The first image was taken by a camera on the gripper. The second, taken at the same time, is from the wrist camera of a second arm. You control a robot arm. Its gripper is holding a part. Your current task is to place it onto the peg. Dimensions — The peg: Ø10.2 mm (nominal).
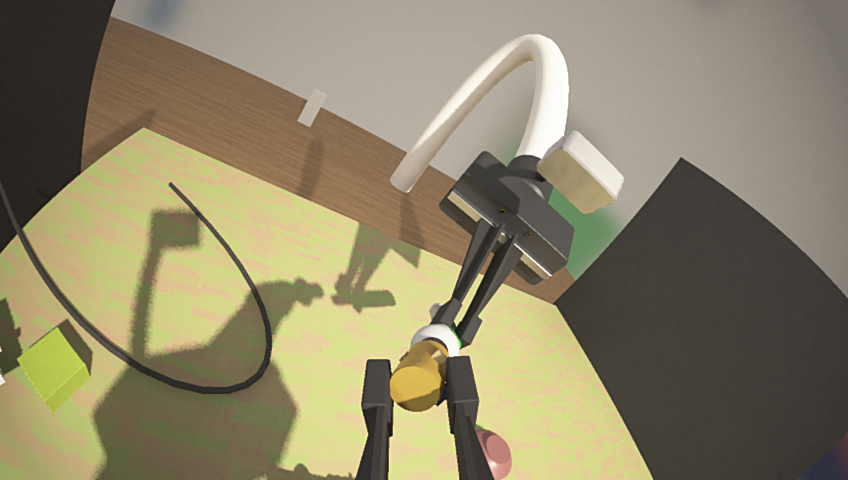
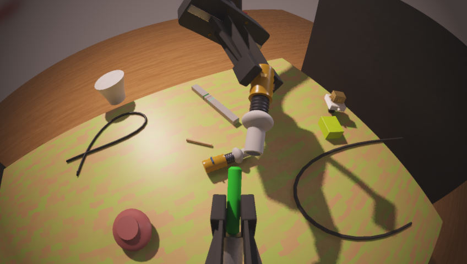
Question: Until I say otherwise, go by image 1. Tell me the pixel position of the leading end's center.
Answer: (440, 335)

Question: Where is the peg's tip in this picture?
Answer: (453, 345)

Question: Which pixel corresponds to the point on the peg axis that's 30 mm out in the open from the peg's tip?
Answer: (459, 359)

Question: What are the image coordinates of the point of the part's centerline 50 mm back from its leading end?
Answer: (427, 362)

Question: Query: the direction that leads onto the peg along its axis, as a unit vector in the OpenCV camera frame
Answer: [-0.03, 0.06, 1.00]

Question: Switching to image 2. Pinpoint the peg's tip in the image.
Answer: (235, 166)

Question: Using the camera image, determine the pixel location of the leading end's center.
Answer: (253, 153)

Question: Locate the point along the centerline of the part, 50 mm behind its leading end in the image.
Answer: (260, 97)

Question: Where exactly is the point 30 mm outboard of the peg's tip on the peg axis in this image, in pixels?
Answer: (236, 128)

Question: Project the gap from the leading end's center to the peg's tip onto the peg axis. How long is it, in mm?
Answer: 10.2 mm

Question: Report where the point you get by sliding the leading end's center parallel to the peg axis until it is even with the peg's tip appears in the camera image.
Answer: (252, 167)

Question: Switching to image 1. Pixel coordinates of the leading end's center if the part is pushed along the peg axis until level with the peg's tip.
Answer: (439, 331)

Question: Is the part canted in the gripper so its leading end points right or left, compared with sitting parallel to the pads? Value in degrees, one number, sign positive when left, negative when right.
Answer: -11

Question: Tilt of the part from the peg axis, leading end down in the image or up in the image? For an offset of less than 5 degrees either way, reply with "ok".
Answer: ok

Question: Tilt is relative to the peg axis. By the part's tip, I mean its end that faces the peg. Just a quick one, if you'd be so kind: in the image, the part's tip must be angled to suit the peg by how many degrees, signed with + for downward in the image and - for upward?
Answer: +2°

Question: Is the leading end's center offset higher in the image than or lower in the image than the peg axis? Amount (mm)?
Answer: Higher, 9.6 mm

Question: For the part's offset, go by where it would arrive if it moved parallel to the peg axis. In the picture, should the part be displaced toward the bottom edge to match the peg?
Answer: Yes

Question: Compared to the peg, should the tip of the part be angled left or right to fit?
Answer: Left.

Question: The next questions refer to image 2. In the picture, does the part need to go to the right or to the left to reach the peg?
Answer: It needs to go to the left.

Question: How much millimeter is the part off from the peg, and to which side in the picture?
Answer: 13.2 mm to the right

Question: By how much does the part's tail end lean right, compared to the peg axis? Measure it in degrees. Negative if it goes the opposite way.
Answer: 7

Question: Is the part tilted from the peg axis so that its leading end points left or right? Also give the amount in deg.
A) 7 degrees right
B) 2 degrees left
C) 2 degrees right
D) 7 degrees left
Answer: D
